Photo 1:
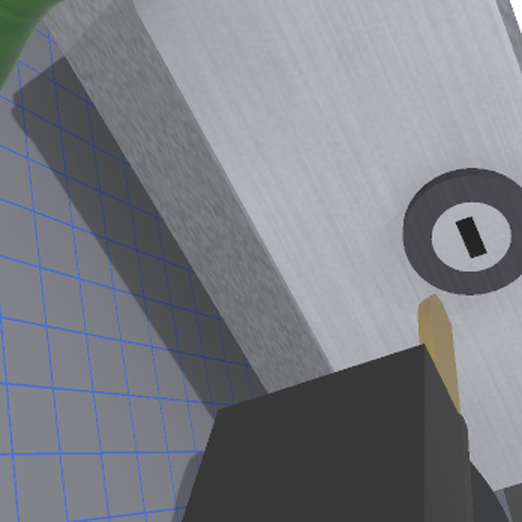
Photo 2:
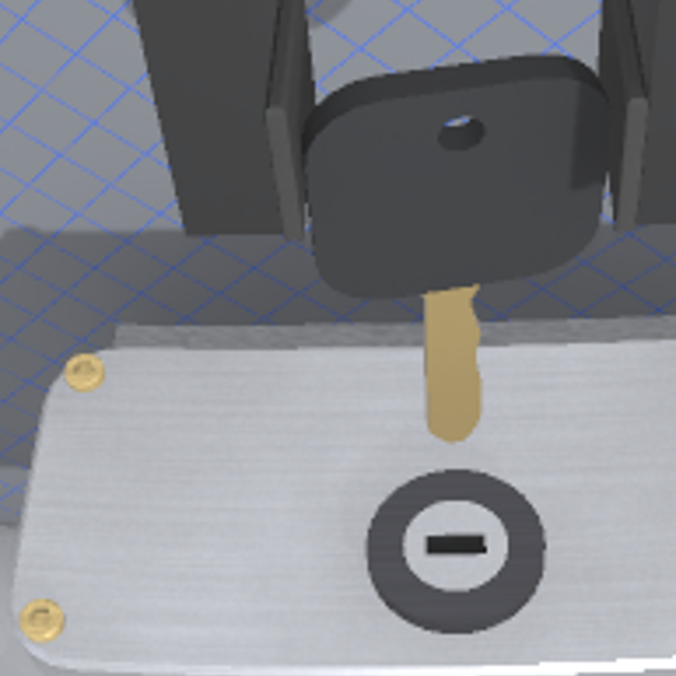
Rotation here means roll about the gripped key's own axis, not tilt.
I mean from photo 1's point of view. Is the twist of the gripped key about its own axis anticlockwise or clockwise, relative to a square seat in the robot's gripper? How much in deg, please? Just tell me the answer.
11 deg anticlockwise

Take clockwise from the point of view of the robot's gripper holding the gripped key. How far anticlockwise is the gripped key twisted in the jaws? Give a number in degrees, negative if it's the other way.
11

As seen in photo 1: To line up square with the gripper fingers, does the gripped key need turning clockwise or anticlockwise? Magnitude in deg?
11 deg clockwise

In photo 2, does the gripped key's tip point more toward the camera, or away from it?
Away
